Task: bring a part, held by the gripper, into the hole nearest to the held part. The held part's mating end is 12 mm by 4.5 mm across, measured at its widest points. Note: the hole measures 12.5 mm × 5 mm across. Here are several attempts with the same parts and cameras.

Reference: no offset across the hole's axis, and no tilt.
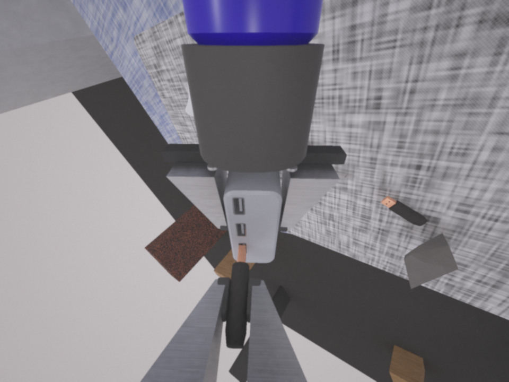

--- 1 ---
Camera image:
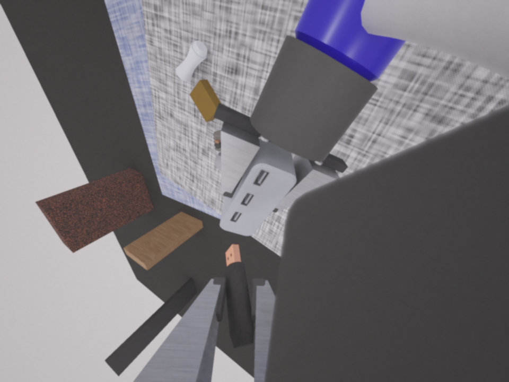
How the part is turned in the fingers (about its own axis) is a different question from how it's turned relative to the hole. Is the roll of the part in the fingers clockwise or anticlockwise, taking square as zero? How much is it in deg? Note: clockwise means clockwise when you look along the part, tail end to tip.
27.3° clockwise

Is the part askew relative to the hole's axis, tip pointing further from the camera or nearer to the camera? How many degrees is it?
3.2° nearer

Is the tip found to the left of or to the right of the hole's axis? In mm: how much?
0.0 mm

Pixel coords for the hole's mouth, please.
(235, 217)

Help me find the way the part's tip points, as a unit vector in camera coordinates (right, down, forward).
[-0.18, -0.75, 0.63]

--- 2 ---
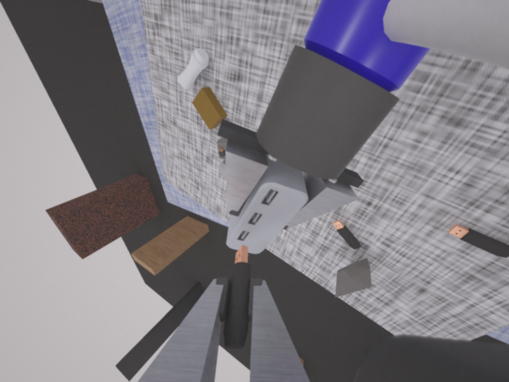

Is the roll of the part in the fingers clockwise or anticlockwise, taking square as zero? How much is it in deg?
23.0° clockwise

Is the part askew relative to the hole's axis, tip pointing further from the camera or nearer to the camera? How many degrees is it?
0.5° further

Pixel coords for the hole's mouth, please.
(243, 235)

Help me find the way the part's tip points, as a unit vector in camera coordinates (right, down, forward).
[0.03, -0.70, 0.72]

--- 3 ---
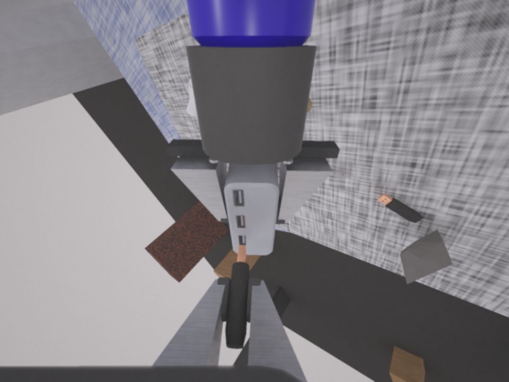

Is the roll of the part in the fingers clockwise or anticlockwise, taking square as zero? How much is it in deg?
0.0°

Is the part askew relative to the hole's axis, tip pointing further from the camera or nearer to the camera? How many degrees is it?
0.0°

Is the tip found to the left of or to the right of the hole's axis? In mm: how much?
0.7 mm right

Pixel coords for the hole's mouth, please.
(242, 240)

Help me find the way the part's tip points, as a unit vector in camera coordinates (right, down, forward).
[0.03, -0.70, 0.71]

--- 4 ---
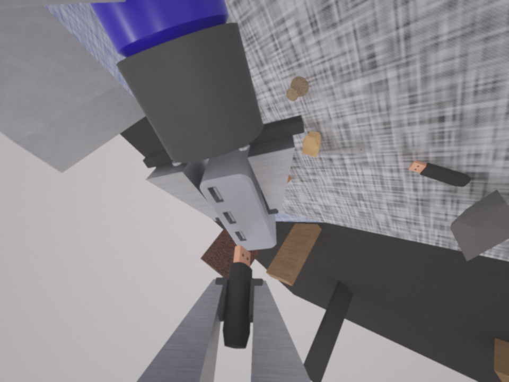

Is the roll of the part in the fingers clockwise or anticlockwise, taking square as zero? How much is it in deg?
31.2° anticlockwise

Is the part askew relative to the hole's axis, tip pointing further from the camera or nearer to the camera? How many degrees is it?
0.3° further

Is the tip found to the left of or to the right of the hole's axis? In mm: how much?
2.3 mm right

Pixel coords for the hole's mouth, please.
(240, 236)

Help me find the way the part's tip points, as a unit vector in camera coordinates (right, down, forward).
[0.03, -0.71, 0.71]
